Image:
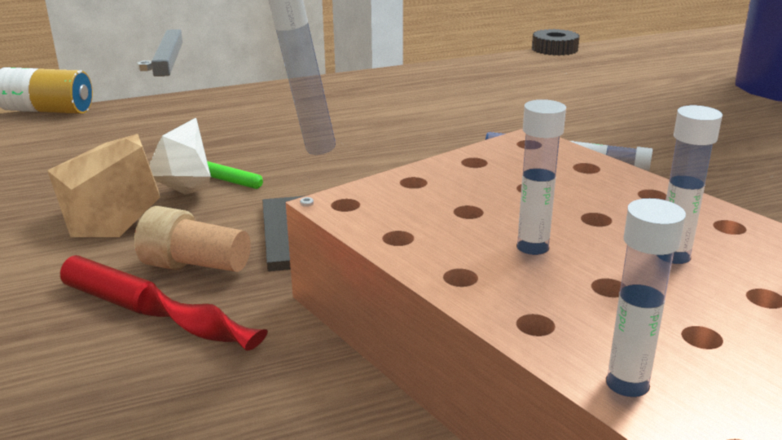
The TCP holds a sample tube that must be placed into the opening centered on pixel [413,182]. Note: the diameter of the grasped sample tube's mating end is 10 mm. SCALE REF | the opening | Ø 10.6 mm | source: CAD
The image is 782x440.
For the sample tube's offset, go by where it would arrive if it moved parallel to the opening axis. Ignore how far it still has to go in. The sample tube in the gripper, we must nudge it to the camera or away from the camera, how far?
Away from the camera, 28 mm.
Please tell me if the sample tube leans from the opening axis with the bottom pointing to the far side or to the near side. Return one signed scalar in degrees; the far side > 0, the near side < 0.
3
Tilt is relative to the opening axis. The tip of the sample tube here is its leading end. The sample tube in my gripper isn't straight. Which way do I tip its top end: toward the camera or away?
Away from the camera.
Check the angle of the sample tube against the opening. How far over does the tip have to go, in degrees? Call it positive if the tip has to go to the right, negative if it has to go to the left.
-10°
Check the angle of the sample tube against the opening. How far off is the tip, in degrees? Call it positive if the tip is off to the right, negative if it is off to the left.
+10°
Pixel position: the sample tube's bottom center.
(321, 148)
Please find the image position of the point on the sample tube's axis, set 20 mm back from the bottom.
(307, 92)
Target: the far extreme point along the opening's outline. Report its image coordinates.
(412, 176)
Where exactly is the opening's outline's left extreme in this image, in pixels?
(399, 183)
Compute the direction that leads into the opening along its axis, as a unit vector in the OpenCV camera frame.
[0.01, 0.89, 0.46]
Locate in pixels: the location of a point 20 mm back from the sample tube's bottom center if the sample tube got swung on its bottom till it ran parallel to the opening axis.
(318, 89)
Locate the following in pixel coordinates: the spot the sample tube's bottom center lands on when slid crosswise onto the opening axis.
(414, 117)
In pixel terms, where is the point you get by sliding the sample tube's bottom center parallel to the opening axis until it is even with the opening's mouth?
(325, 218)
